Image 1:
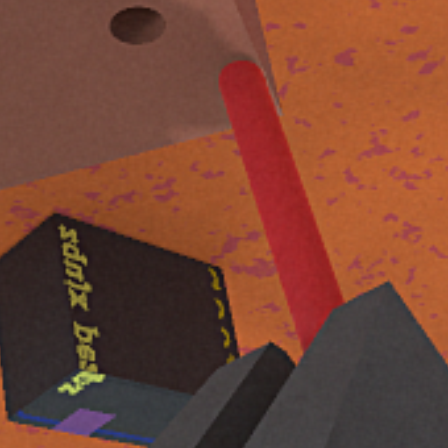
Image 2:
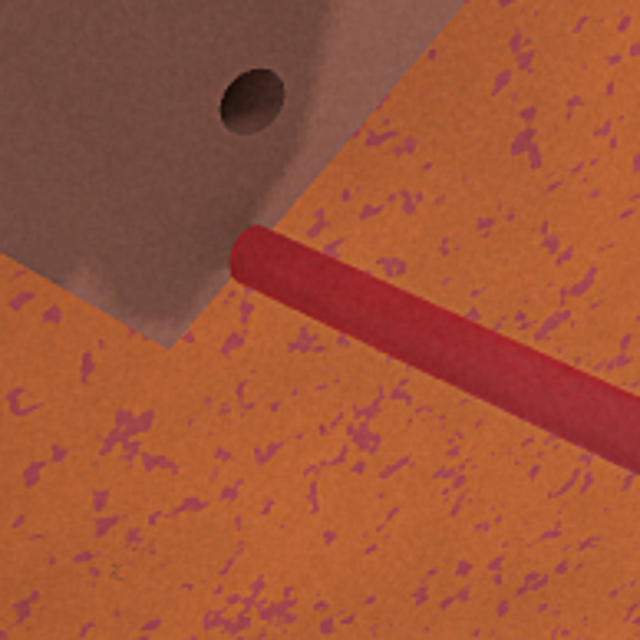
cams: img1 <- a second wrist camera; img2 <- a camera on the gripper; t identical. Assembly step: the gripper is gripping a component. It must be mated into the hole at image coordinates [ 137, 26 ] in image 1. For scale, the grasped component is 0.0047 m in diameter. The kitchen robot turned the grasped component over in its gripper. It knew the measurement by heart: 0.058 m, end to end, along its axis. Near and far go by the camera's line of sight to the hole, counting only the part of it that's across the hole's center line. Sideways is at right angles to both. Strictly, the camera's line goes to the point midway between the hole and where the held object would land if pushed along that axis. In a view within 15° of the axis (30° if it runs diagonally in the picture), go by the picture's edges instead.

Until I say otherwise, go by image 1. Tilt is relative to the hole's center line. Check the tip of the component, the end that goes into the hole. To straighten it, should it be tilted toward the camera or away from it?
Toward the camera
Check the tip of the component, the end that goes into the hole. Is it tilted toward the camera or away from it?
Away from it
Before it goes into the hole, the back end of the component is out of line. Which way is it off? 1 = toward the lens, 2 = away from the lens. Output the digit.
1
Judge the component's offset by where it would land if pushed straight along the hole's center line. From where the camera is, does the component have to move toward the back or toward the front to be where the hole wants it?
front
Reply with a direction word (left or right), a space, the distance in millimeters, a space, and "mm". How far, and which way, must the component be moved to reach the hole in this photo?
left 8.8 mm
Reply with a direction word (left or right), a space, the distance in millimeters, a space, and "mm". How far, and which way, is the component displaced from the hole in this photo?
right 8.8 mm
